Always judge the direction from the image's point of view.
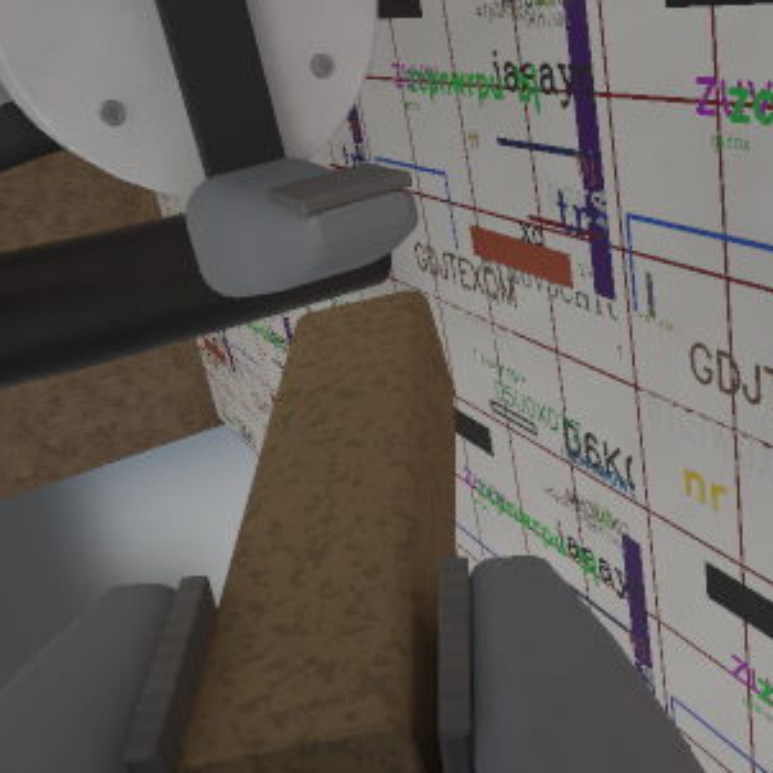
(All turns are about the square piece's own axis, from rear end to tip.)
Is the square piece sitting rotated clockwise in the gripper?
no
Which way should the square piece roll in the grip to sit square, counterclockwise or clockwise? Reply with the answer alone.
clockwise
